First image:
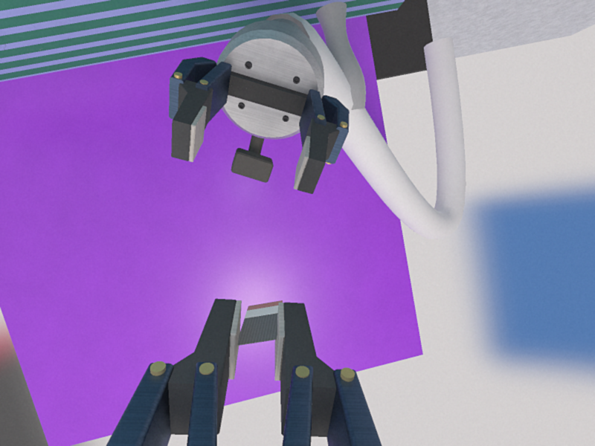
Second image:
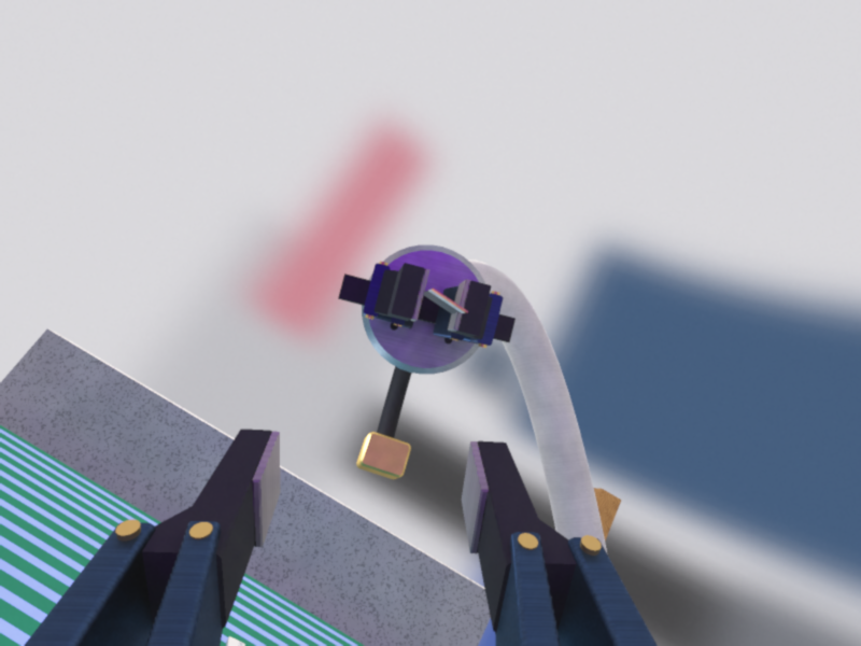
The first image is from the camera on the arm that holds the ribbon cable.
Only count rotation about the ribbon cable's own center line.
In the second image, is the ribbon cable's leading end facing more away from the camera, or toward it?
Toward
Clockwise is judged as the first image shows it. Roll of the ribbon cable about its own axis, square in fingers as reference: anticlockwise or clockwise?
Anticlockwise
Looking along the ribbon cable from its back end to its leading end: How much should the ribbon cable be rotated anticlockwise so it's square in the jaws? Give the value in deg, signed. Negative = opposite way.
-18
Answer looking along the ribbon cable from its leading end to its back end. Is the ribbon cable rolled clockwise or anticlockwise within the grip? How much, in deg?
Clockwise, 18 degrees
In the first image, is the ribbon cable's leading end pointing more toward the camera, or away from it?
Away
